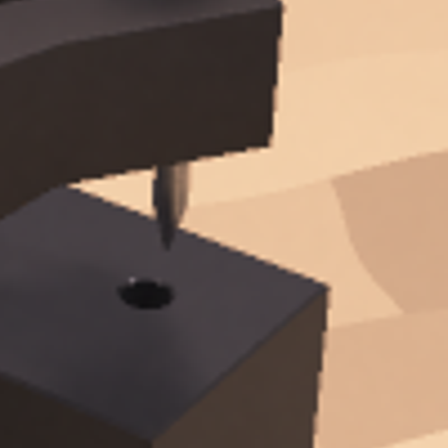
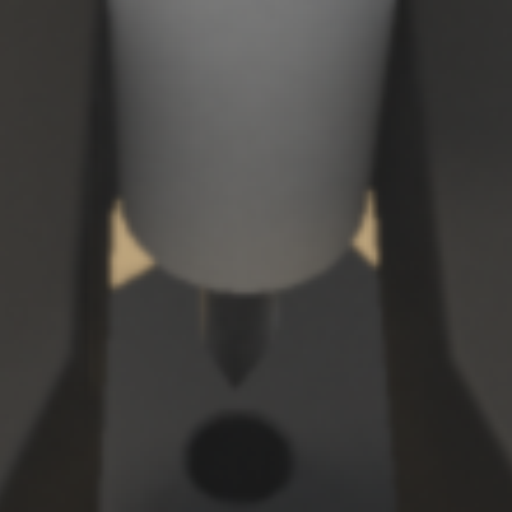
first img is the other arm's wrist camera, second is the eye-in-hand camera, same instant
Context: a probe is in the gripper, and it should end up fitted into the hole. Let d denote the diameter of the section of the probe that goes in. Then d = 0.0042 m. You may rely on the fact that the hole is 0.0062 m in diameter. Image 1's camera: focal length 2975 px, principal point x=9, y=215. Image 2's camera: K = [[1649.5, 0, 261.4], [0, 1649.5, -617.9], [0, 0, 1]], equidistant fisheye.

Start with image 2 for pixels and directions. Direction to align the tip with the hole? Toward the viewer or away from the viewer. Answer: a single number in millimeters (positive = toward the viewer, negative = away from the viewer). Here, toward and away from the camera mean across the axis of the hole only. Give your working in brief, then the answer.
Image 2: tip at x=235, y=383, hole at x=239, y=456
Image 1: tip at x=166, y=248, hole at x=146, y=292
Let g be the gap along the axis, d the offset away from image 2's camera, and s the offset to the right in image 2
s ≈ -0.4 mm
In image 2 it looks 4.5 mm out along the axis: 0.44 g + 0.9 d = 4.5
In image 1 it looks 5.3 mm out along the axis: 0.84 g + 0.19 d - 0.51 s = 5.3
Solving: g = 5.5 mm, d = 2.3 mm
Answer: 2.3
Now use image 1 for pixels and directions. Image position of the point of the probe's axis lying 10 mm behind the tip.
x=172, y=174
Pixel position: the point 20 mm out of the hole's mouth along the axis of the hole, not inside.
x=156, y=145
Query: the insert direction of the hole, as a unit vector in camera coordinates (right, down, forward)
[-0.03, 0.85, 0.53]
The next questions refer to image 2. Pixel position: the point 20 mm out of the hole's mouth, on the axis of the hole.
x=247, y=291
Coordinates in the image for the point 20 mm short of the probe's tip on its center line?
x=243, y=195
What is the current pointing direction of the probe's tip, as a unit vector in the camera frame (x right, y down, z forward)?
[-0.03, 0.90, 0.44]
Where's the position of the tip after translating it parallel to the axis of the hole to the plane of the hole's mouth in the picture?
x=233, y=424
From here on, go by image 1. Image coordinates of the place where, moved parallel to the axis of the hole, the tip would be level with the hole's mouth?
x=163, y=288
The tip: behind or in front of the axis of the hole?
Behind
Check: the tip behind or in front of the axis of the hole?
Behind
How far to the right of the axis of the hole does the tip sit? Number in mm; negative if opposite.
2.0
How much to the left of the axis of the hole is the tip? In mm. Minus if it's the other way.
-2.0
